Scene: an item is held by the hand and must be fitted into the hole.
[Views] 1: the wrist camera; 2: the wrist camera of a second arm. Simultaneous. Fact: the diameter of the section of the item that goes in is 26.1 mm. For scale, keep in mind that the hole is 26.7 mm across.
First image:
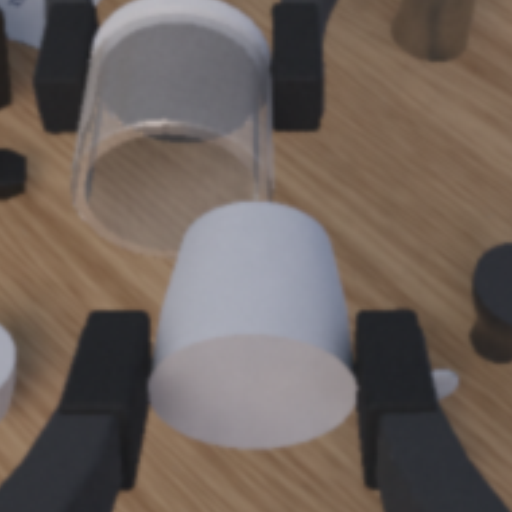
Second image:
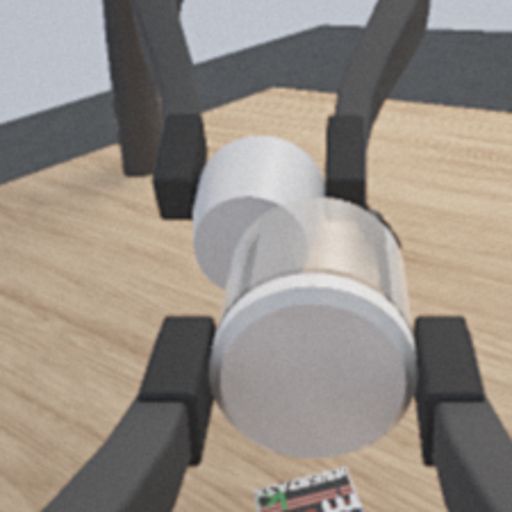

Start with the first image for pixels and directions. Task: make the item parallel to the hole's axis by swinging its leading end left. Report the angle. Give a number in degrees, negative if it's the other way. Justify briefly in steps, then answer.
Leading end at (256, 251)
20 mm back along its center line: (253, 366)
If it were straight, that would be at (256, 366)
The difference has a component of 2.5 px left
At about 7.4 px/mm, that's 2.5 / 7.4 = 0.3 mm
Its back end leans asin(0.3 / 20) = 1° that way, so its leading end points right
=> 1
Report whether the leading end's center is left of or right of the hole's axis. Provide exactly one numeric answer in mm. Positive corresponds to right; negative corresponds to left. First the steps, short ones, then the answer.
Leading end at (256, 251), hole at (172, 195)
Gap along the axis ≈ 11.2 mm
Pushed straight in, it lands at (257, 196)
Its miss has a component of 85.0 px right
Scale that way ≈ 6.47 px/mm
Offset = 85.0 / 6.47 = 13.1 mm
=> 13.1
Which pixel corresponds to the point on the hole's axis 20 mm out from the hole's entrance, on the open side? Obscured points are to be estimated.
(163, 299)
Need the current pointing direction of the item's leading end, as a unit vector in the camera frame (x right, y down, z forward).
[-0.01, -0.71, 0.70]
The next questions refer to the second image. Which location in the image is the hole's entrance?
(317, 275)
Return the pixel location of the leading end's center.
(250, 248)
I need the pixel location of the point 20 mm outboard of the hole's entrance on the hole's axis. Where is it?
(319, 226)
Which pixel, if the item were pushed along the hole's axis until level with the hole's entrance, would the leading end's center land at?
(245, 276)
